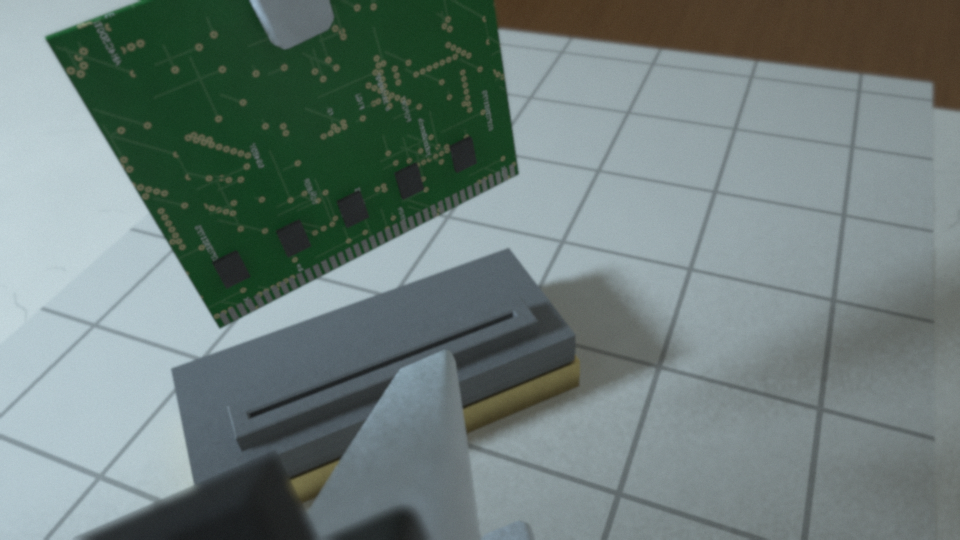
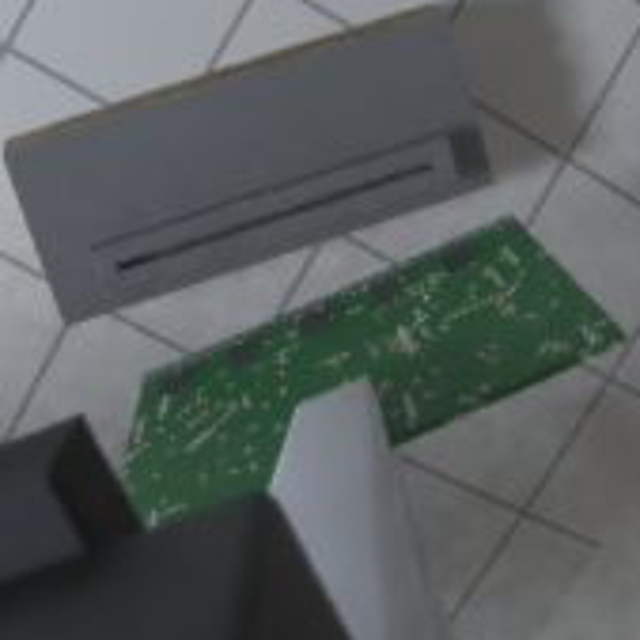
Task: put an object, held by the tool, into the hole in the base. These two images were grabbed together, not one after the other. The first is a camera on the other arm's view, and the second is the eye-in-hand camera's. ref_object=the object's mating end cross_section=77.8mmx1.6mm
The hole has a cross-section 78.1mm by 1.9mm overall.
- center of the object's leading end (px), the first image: (377, 245)
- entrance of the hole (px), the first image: (388, 361)
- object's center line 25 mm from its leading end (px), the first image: (348, 158)
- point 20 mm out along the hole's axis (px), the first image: (376, 311)
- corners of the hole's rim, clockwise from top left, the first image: (253, 410), (508, 312), (511, 316), (255, 415)
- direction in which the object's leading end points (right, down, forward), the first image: [0.15, 0.70, 0.70]
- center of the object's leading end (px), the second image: (327, 298)
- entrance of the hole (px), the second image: (277, 216)
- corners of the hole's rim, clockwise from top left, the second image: (123, 262), (428, 162), (430, 169), (125, 270)
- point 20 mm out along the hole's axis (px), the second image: (287, 235)
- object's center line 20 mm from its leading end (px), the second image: (334, 334)
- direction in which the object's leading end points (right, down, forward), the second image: [-0.10, -0.19, 0.98]
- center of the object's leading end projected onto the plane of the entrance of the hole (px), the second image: (296, 241)
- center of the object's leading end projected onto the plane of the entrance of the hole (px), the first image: (405, 376)
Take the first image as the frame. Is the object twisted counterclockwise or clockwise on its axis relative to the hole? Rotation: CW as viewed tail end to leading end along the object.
counterclockwise
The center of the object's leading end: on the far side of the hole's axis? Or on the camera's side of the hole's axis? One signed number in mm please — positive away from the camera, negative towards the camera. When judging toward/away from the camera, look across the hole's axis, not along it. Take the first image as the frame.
-7
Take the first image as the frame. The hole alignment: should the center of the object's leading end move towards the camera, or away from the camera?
away
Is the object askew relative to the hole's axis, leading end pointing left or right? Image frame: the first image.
right
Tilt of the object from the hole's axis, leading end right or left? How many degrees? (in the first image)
5° right
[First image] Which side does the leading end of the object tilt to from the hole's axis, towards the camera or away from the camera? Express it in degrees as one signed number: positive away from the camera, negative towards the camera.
1
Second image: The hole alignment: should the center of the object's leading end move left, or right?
left
